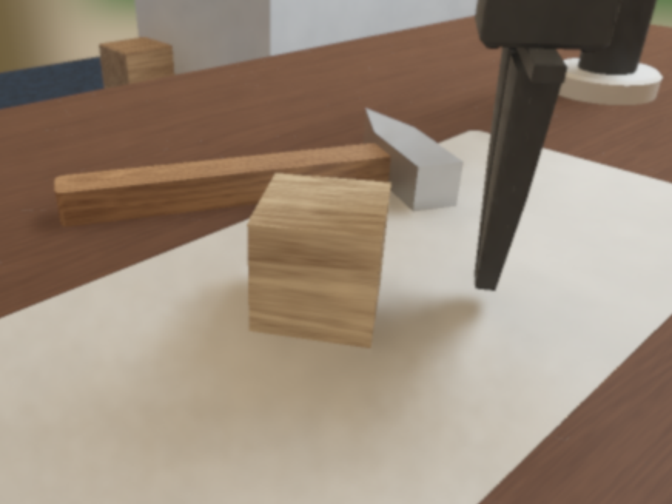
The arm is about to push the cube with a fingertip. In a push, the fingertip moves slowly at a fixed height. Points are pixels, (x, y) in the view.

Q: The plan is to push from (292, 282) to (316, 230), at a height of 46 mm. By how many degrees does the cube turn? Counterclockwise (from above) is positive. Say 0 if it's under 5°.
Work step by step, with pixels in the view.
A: In the view, it goes mostly up.
The center of mass is at (320, 256). Projected to the push's height, it's at (322, 217).
The push's line passes through the center of mass.
Pushing up, through the center of mass, slides it with almost no turn.
Answer: 0
